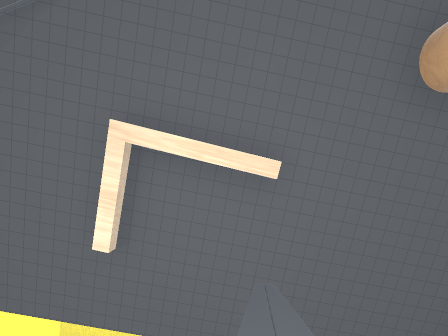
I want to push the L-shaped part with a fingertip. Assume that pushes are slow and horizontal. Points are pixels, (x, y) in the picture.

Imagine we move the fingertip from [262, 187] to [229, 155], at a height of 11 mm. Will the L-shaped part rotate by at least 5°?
Yes
